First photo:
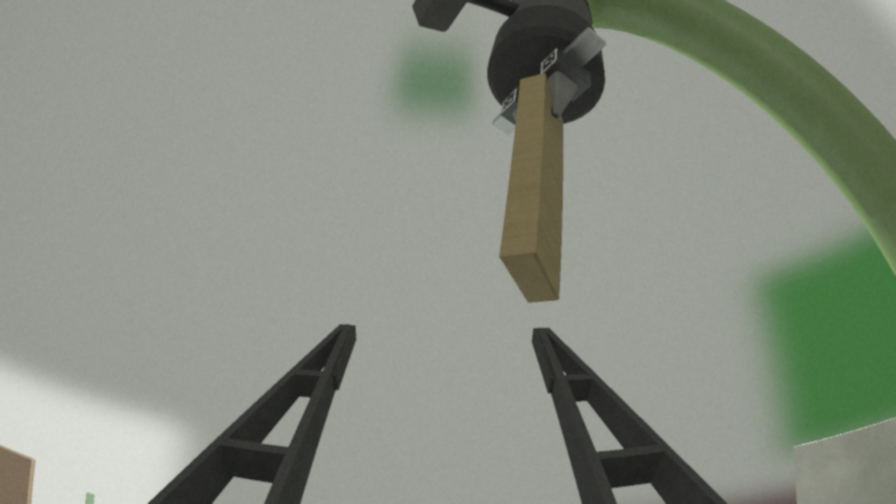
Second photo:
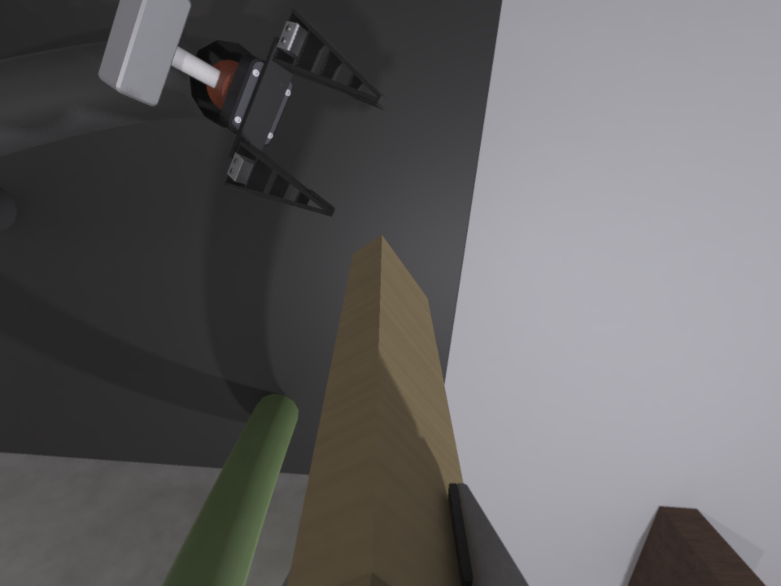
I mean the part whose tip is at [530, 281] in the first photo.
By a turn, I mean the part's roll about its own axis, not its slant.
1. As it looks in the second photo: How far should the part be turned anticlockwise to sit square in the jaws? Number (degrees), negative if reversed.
-32
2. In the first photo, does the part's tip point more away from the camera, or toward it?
Toward
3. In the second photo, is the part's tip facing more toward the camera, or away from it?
Away
